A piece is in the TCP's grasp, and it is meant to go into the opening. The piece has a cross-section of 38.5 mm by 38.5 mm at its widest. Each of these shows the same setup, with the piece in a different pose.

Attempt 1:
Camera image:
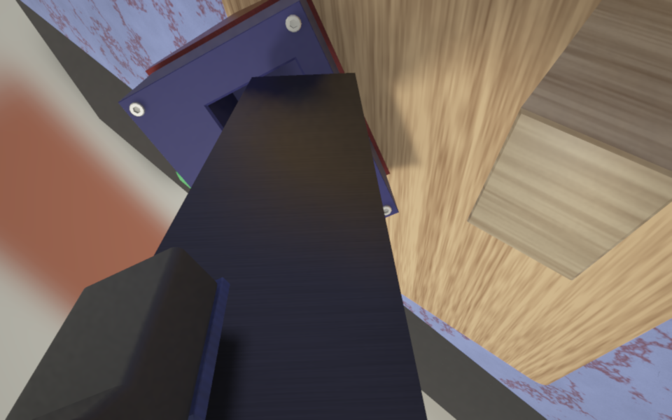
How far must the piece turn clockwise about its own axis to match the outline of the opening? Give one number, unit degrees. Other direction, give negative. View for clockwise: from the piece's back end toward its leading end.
-23
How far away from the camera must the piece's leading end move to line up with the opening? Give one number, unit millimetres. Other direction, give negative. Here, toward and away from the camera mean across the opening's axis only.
7.2
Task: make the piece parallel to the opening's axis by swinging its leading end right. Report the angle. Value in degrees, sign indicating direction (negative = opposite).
-3
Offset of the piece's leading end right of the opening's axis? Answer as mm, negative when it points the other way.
12.8

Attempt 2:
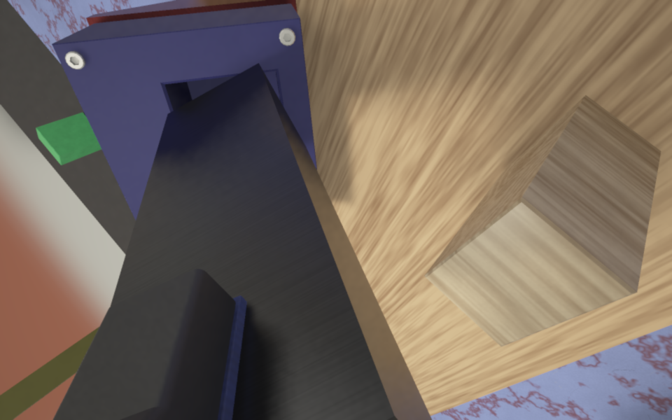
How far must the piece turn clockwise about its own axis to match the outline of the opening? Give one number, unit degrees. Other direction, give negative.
20
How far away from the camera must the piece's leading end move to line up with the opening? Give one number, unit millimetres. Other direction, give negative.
1.1
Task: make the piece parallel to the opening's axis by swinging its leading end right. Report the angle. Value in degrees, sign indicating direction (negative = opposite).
4
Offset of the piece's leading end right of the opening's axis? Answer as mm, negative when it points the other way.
3.2

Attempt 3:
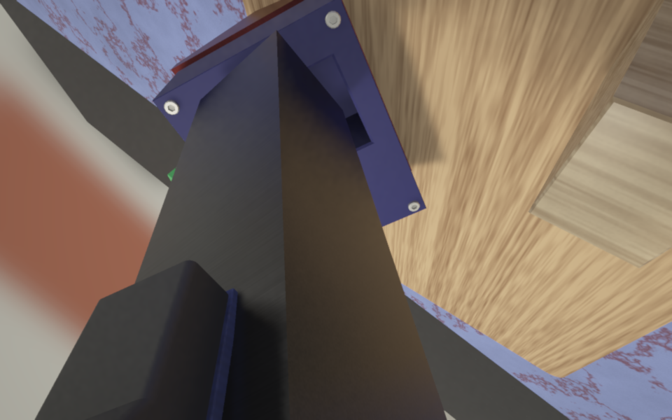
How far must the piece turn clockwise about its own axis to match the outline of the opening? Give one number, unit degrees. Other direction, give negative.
12
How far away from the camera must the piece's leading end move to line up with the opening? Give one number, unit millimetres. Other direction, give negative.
11.3
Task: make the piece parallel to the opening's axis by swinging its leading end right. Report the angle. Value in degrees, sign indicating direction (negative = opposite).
2
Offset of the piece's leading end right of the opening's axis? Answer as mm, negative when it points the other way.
-14.6

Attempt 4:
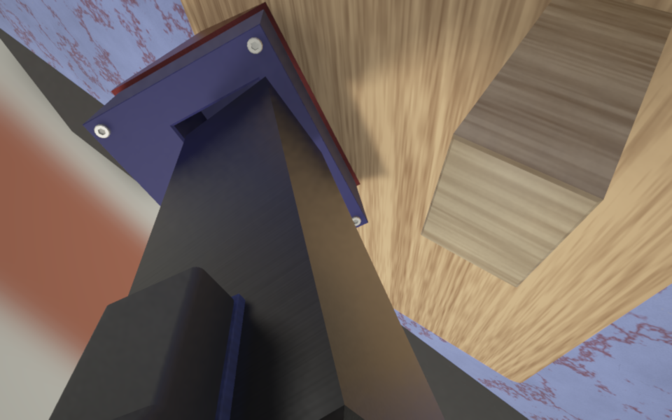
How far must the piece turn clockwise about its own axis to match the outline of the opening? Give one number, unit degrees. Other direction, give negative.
7
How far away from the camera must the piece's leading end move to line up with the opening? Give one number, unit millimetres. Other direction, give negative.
6.4
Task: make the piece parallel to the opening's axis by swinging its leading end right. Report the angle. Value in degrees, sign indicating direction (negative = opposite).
4
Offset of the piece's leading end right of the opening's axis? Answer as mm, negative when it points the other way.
5.6

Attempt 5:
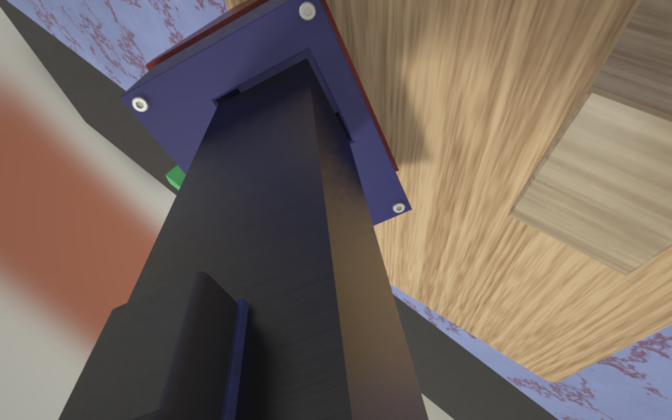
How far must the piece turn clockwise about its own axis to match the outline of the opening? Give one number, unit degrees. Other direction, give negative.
0
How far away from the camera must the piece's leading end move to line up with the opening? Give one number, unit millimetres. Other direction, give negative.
0.0
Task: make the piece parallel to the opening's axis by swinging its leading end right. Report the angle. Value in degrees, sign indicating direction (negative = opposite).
0
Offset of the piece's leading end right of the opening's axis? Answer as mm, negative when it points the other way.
0.0

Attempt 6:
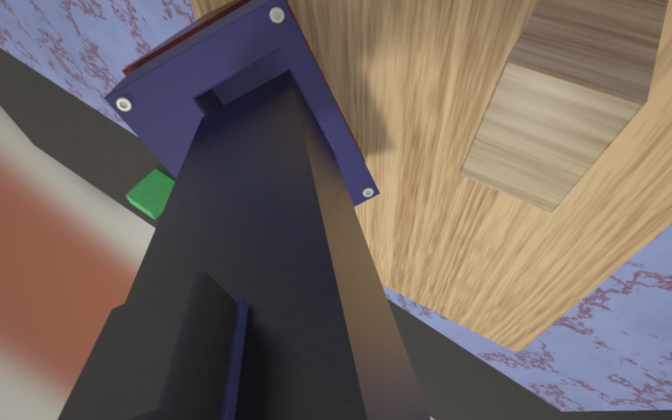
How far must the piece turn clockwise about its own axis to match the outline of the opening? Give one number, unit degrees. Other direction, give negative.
0
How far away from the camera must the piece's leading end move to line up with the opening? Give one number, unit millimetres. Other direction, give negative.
-1.1
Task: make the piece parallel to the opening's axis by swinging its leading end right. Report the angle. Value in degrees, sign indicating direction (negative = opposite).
-3
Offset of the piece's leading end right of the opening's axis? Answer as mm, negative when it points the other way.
2.6

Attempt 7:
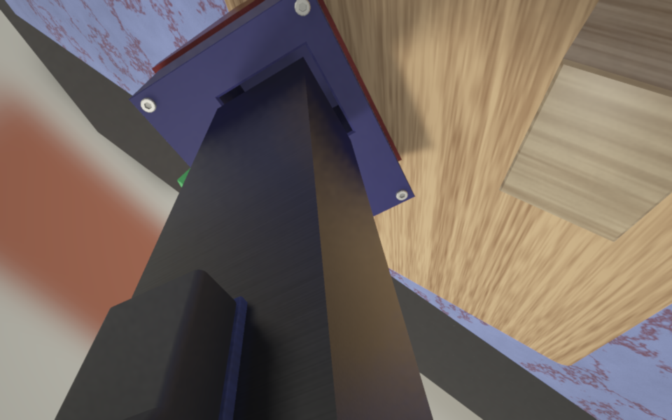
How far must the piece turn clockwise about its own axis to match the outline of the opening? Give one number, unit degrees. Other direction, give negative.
0
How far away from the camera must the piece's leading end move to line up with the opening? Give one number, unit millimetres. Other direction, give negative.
-0.1
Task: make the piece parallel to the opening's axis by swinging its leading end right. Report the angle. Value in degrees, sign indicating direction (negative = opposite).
0
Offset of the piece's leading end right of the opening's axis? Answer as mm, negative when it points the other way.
-0.6

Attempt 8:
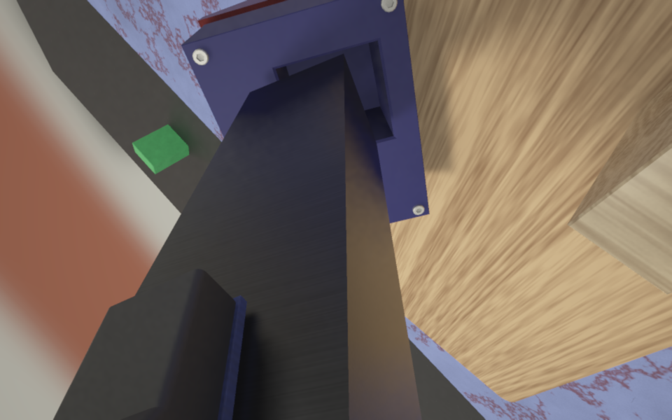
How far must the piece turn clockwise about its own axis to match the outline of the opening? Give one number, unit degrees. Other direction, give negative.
8
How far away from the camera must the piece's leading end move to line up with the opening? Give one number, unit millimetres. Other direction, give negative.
-0.9
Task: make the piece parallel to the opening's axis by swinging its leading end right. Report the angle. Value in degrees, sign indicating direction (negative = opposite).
-5
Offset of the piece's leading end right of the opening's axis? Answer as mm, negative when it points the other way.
-9.9
